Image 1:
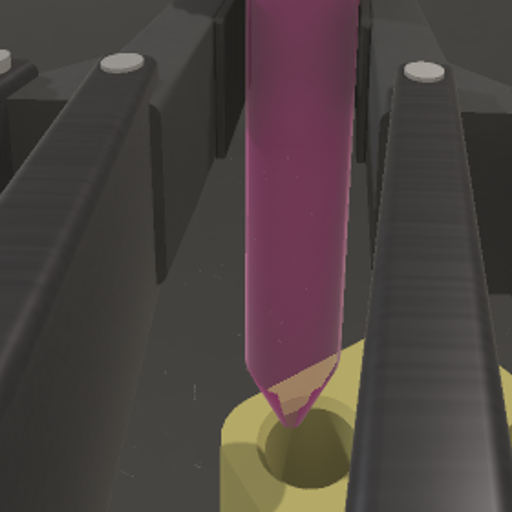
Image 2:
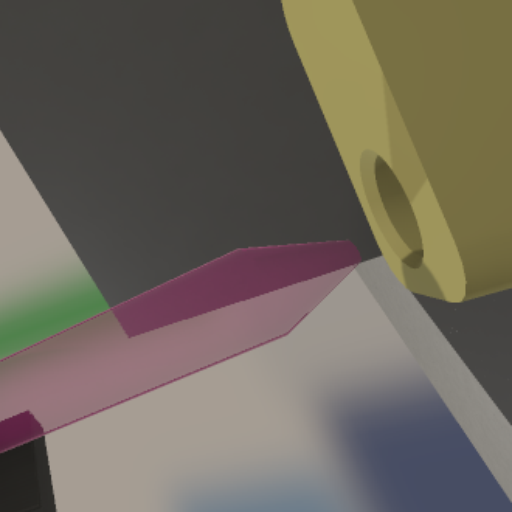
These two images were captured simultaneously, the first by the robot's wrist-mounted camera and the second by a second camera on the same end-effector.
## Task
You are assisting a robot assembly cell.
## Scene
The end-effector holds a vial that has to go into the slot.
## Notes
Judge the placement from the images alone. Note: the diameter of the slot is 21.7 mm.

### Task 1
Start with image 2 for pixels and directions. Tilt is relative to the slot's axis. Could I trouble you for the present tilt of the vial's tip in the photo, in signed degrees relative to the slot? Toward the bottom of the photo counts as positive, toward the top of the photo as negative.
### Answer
-6°
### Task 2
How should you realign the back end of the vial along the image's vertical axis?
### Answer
Tilt it up
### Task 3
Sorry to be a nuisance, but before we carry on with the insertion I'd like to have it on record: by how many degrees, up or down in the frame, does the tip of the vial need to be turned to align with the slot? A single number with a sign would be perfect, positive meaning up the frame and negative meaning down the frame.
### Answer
-6°
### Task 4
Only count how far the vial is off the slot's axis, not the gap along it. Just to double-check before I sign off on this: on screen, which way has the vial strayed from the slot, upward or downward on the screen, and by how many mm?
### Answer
Downward, 6 mm
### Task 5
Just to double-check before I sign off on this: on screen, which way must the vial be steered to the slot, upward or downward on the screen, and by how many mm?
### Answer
Upward, 6 mm
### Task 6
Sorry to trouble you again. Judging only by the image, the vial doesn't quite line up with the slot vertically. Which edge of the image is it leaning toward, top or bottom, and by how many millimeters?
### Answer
Bottom, 6 mm
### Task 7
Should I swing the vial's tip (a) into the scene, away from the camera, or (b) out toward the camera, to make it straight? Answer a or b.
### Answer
b
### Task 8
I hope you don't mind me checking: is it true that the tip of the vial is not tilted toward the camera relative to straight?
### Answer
Yes
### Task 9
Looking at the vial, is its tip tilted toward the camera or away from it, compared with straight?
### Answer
away
